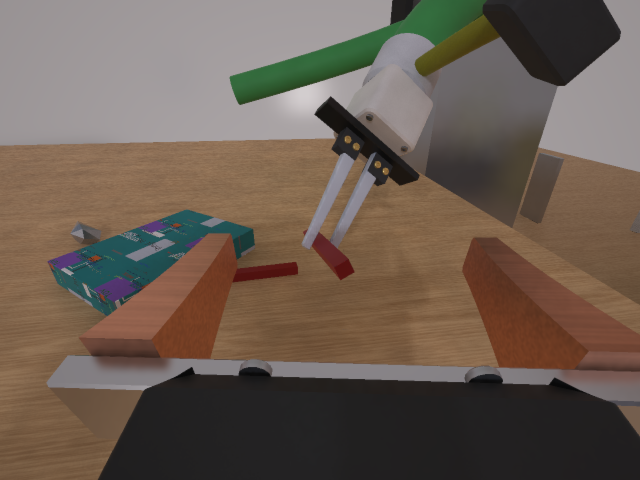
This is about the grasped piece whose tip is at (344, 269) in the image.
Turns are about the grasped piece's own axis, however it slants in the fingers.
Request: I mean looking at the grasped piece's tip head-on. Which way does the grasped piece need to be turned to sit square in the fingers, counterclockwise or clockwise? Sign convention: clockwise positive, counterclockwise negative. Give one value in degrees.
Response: -28
